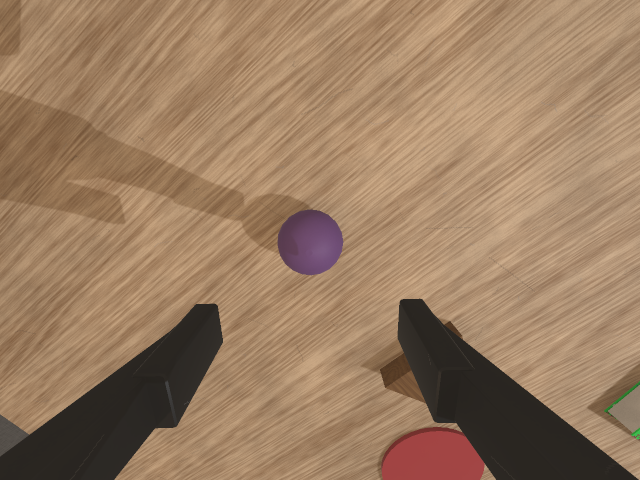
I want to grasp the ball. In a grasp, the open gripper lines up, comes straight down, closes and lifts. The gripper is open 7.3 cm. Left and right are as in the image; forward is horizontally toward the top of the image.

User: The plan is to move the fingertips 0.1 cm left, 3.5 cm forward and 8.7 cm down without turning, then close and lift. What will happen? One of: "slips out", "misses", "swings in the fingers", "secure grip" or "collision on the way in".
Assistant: slips out

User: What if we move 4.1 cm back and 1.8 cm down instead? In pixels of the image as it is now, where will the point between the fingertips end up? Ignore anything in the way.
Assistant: (311, 370)

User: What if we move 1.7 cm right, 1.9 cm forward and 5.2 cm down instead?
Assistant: (342, 241)
